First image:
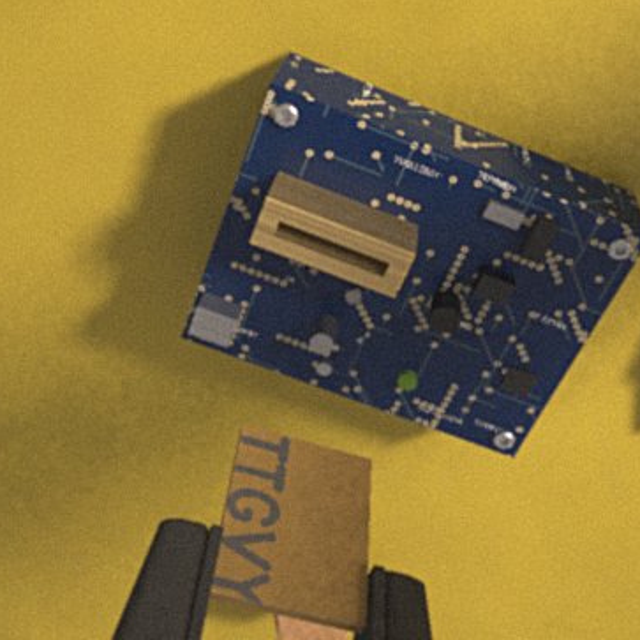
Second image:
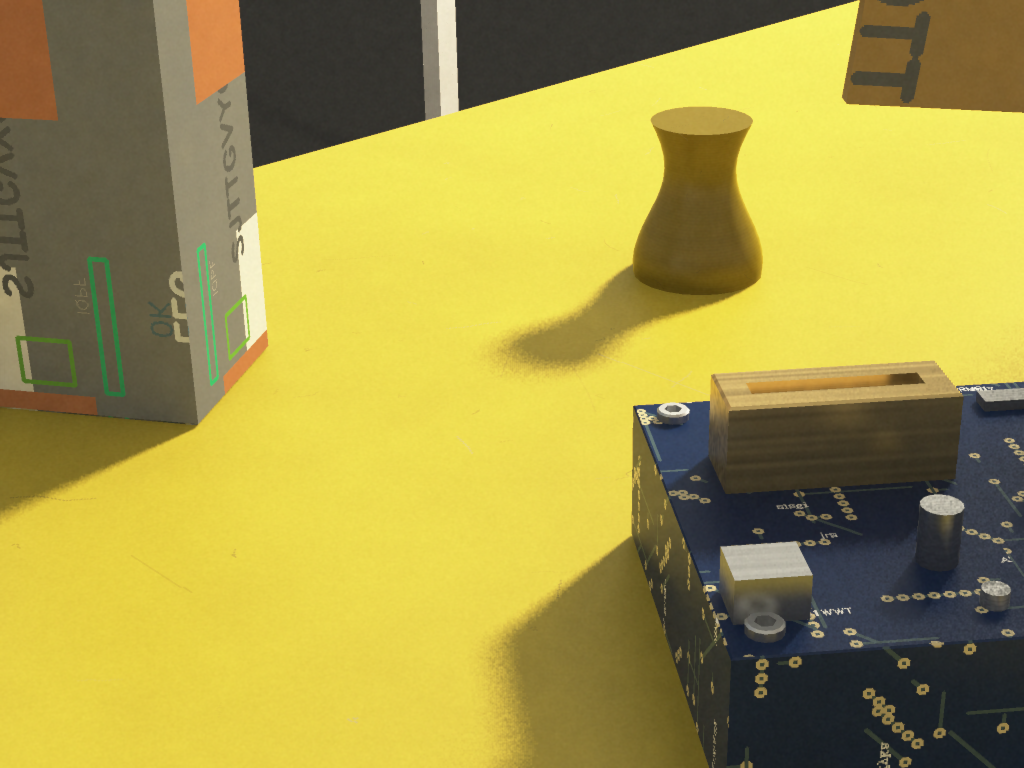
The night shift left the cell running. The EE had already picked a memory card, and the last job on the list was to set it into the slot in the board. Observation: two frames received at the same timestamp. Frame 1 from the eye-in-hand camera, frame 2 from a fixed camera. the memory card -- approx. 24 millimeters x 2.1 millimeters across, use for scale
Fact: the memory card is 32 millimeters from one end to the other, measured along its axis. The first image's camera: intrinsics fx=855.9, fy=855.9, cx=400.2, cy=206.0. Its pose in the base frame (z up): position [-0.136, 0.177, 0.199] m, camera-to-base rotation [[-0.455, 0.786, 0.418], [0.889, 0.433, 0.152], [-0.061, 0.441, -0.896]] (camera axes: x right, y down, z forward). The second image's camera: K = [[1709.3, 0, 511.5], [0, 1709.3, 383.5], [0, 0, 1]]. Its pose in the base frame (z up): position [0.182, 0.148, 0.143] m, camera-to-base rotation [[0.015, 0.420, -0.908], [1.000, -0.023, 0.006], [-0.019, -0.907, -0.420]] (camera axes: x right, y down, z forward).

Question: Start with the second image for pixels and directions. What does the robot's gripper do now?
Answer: Tilt the memory card's tail end 7° left and 2° farther from the camera, pivoting on its leading end. Move the memory card 1.0 cm left and 1.1 cm farther from the camera. Then guide it straight in.
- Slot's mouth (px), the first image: (332, 249)
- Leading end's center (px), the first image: (306, 444)
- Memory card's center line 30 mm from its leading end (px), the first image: (288, 600)
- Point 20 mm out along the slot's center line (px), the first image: (318, 299)
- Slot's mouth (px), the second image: (835, 383)
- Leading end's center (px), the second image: (934, 106)
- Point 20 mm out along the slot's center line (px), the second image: (843, 254)
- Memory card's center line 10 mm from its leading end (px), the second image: (950, 30)
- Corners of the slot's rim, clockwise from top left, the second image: (745, 382), (917, 372), (925, 383), (751, 393)
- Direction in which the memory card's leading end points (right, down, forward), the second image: [-0.08, 0.88, 0.48]
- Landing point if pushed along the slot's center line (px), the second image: (906, 420)
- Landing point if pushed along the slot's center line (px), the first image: (338, 307)
